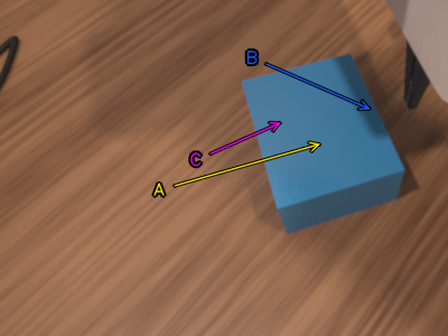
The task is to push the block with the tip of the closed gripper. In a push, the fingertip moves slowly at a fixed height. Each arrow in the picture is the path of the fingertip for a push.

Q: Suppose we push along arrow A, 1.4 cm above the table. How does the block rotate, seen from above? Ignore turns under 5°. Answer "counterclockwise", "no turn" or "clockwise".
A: no turn
